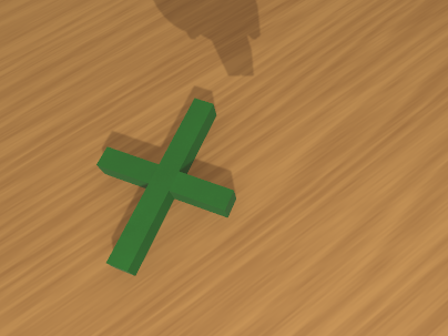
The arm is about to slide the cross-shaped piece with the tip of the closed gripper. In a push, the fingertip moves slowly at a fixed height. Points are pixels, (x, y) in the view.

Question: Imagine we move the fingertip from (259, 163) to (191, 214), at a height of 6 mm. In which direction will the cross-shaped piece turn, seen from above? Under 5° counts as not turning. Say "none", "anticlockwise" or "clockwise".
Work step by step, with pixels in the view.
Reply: In the view, it goes mostly left.
The center of mass is at (166, 181).
The push's line passes below the center of mass.
Pushing left, below the center of mass, turns it clockwise.
Answer: clockwise
